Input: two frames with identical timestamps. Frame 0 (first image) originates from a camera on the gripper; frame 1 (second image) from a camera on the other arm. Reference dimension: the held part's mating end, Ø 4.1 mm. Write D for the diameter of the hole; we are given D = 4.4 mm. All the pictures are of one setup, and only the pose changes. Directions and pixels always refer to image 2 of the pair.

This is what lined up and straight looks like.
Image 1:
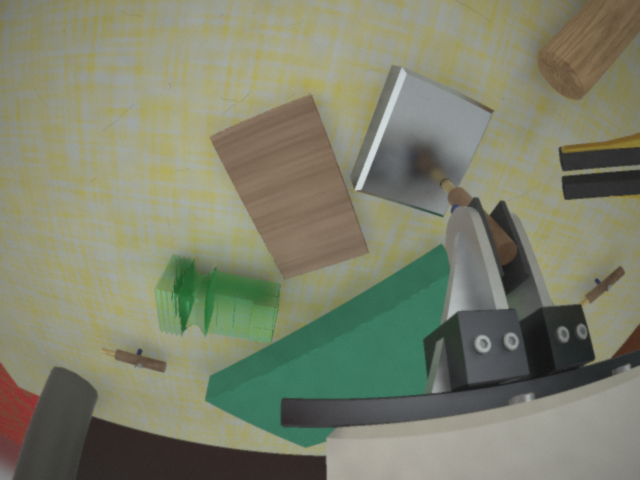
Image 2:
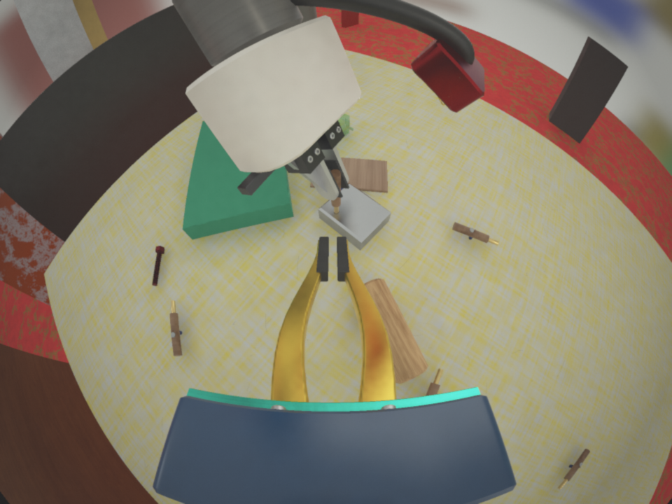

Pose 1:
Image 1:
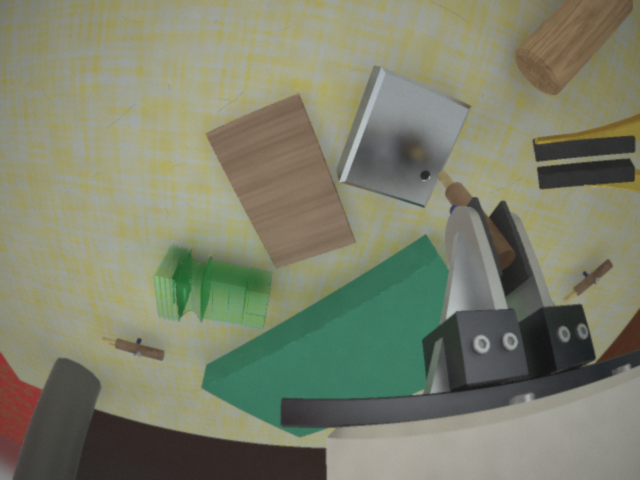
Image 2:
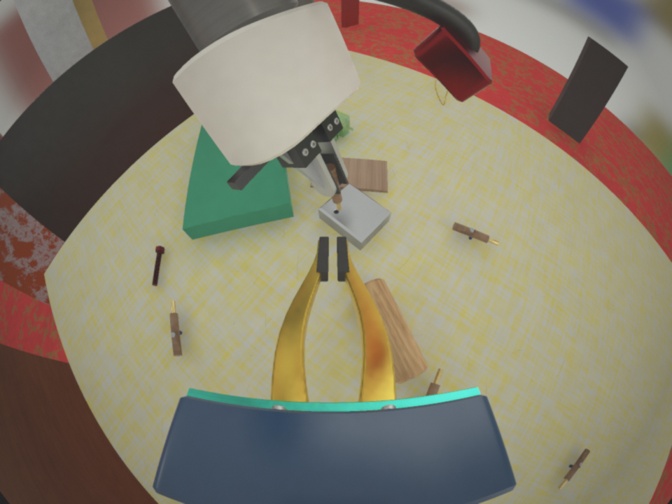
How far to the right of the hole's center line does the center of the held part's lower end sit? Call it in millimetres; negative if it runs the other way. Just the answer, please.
2.8
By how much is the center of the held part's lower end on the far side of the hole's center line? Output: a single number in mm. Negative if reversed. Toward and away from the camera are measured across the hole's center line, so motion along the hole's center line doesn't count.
-4.4
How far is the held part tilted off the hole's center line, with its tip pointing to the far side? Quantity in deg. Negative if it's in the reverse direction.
-0.3
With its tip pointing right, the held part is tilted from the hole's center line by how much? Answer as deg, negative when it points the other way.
8.0
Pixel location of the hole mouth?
[336, 211]
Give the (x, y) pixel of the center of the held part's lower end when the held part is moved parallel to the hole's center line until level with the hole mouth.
[339, 215]
